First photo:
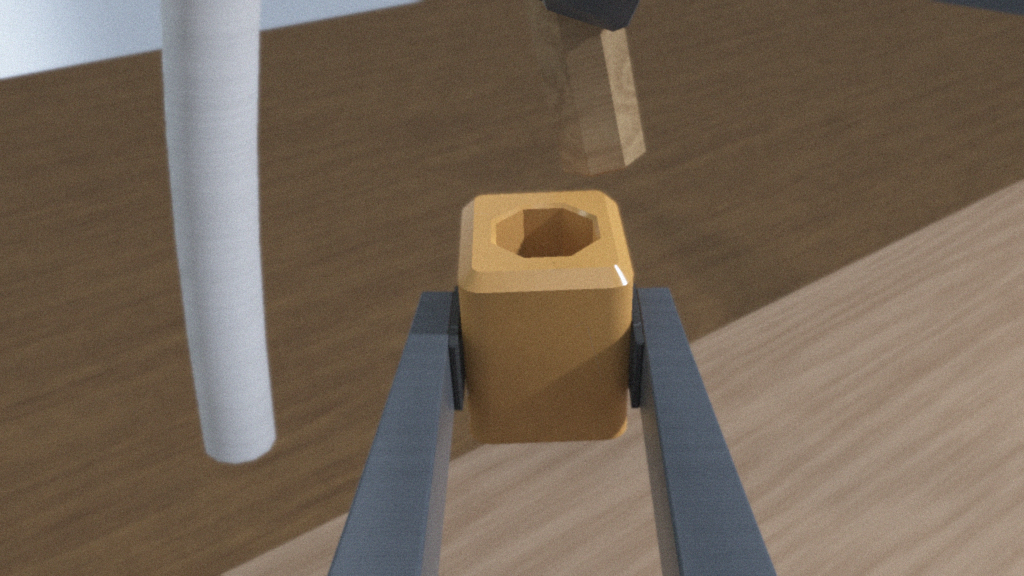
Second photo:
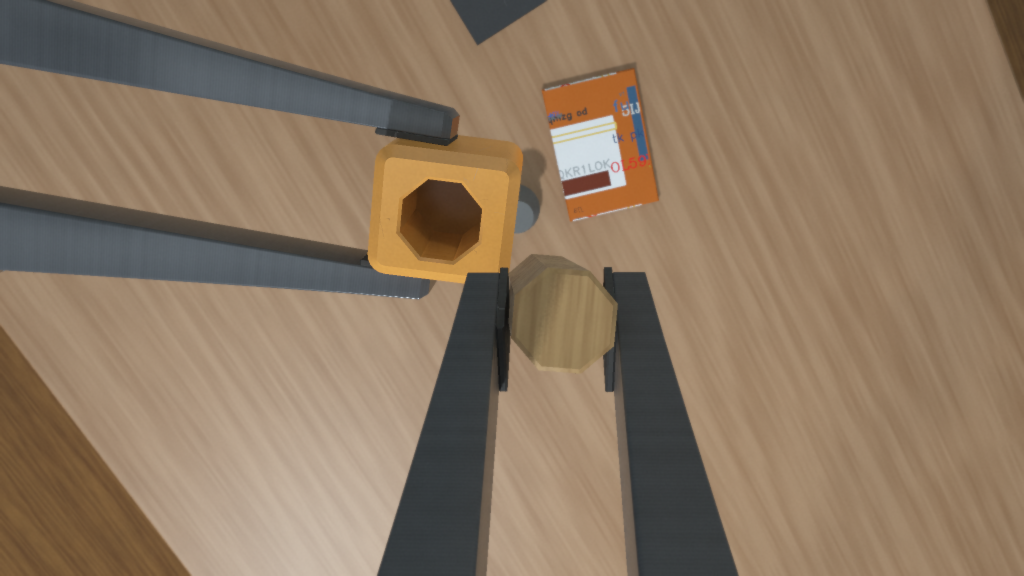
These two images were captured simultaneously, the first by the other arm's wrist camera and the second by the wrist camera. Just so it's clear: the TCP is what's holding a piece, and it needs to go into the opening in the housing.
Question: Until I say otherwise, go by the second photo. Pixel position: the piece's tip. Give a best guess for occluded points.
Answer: (543, 291)
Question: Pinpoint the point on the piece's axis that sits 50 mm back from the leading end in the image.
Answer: (561, 316)
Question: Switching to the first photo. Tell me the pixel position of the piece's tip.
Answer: (602, 157)
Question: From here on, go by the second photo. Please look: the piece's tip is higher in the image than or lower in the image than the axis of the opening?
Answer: Lower
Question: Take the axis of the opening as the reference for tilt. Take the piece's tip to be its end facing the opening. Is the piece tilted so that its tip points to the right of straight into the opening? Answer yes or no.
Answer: no
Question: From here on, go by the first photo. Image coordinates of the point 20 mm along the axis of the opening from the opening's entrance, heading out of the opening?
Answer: (542, 117)
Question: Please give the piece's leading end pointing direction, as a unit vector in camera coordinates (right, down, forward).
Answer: [0.23, 0.82, 0.52]
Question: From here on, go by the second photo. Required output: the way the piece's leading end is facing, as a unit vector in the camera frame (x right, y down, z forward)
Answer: [-0.02, -0.08, 1.00]
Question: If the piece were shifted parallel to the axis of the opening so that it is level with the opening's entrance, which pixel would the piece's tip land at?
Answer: (543, 289)
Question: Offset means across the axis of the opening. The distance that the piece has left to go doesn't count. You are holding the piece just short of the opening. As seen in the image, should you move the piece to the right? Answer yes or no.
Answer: No
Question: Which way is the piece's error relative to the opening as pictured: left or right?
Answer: Right
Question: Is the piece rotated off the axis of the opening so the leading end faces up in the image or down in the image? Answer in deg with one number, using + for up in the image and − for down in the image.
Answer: -11
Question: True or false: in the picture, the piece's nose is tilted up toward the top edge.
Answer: False
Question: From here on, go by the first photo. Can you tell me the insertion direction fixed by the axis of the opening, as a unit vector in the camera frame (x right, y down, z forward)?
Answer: [0.04, 0.83, 0.55]
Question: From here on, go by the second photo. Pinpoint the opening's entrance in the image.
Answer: (440, 221)
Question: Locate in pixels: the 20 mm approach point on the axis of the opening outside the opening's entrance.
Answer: (429, 241)
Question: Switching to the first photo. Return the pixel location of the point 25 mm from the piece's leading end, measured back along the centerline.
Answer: (576, 28)
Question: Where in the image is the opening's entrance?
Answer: (544, 228)
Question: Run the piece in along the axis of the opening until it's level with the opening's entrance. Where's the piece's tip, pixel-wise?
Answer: (602, 165)
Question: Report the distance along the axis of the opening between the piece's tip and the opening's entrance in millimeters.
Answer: 1.6 mm
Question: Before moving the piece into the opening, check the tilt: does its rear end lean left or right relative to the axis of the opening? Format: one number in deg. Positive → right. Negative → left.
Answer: -11
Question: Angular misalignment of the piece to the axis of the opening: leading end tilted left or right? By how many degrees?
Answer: Right, 11 degrees
